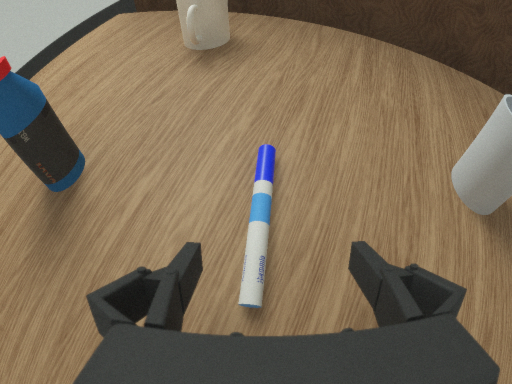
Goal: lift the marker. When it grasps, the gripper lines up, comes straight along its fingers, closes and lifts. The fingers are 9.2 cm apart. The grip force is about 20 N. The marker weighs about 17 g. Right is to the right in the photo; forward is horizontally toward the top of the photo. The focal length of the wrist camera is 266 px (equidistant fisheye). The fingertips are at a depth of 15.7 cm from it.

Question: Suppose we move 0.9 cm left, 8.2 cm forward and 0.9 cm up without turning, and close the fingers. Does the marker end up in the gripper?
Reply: No

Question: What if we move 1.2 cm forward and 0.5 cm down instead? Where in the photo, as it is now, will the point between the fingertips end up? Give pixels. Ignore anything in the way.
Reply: (276, 242)

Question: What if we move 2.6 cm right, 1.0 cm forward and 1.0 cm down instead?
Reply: (315, 248)

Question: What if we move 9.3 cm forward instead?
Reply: (272, 143)

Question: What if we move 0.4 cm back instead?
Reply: (277, 264)
